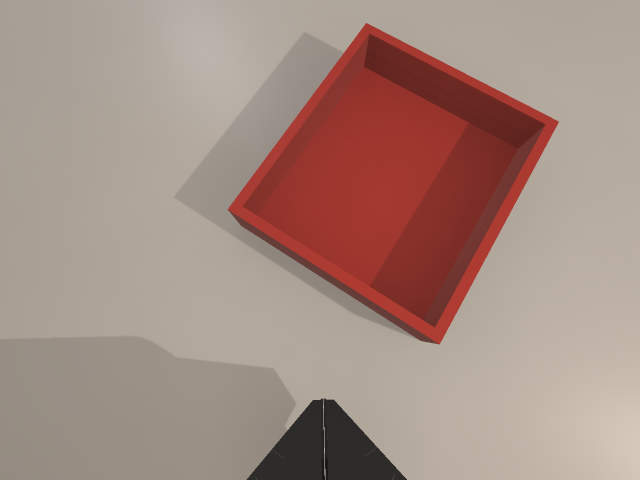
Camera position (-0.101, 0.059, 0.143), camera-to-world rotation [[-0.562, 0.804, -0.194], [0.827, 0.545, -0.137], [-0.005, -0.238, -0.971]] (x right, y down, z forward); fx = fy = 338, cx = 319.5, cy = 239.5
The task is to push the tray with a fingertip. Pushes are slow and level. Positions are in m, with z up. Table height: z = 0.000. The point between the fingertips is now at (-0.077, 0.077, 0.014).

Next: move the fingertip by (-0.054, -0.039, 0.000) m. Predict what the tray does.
It slides, and turns clockwise by about 10° (seen from above).

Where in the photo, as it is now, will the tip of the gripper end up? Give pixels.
(318, 225)

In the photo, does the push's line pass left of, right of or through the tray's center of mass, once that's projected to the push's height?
Left of it
